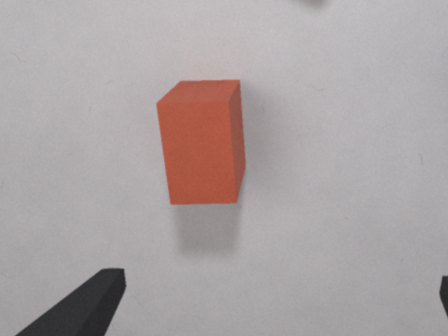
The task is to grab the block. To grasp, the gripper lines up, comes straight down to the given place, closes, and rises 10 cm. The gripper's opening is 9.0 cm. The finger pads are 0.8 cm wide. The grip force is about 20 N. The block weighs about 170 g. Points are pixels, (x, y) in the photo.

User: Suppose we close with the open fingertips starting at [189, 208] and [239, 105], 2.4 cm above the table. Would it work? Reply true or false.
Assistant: false
